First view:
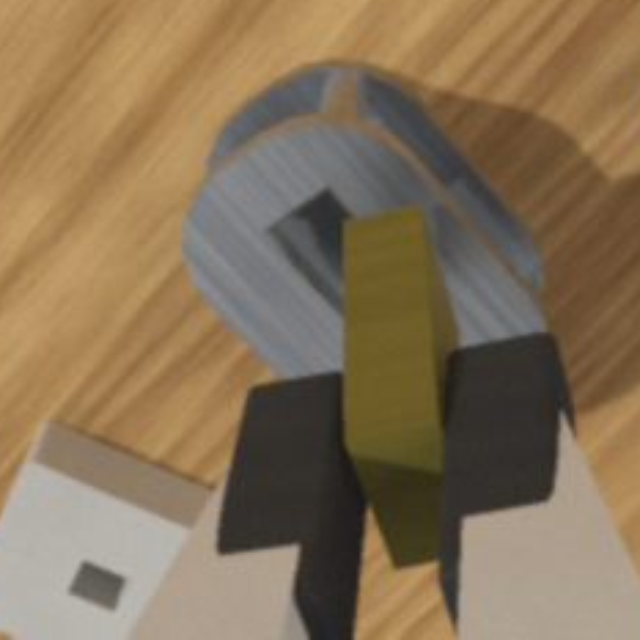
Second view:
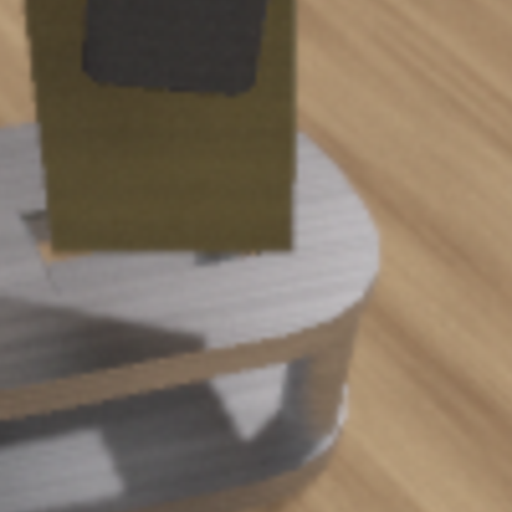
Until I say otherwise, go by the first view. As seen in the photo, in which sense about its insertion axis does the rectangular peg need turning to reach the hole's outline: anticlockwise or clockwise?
anticlockwise

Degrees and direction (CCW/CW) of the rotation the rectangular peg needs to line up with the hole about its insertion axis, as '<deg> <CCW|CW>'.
25 CCW

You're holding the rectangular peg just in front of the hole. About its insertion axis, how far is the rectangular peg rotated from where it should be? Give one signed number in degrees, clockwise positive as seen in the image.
+25°

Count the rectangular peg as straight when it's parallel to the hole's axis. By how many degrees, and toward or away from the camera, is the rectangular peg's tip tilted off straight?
6 degrees, toward the camera.

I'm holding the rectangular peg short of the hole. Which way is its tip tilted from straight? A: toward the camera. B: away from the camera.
A

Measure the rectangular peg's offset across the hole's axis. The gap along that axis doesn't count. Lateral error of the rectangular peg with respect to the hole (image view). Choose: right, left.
Right

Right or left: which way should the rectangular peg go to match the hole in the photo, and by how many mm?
Left, 6.0 mm

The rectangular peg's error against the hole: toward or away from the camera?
Toward

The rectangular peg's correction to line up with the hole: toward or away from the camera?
Away

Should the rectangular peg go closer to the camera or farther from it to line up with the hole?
Farther

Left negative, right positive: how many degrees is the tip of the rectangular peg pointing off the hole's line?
-5°

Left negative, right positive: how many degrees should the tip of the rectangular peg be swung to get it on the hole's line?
5°

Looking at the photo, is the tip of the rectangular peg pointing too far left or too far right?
It's pointing too far left.
